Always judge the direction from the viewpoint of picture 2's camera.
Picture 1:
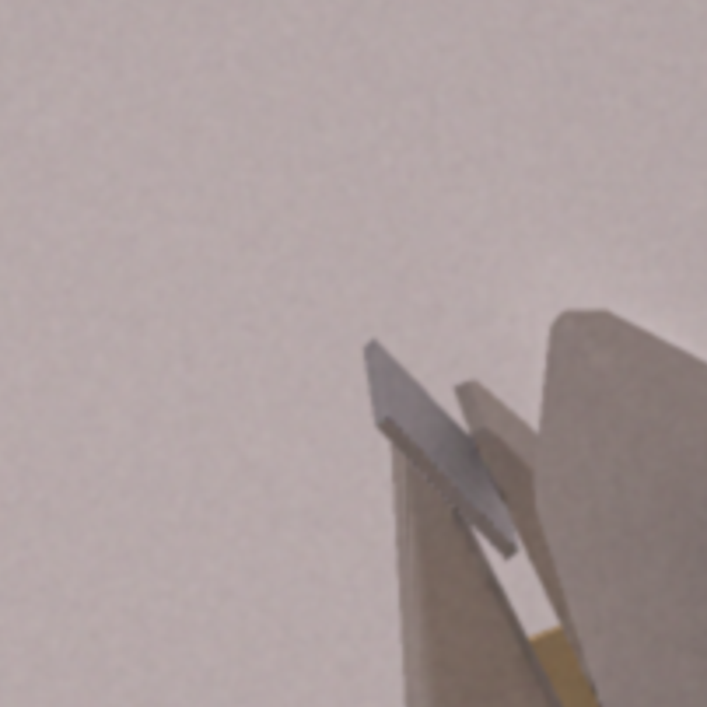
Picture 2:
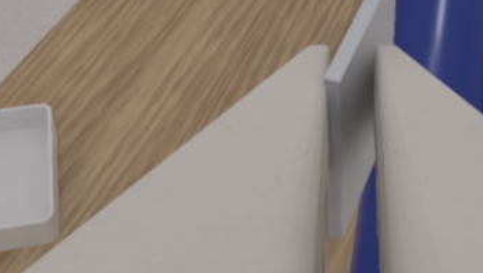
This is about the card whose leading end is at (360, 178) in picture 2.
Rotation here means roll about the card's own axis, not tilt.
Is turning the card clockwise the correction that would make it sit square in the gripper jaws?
No
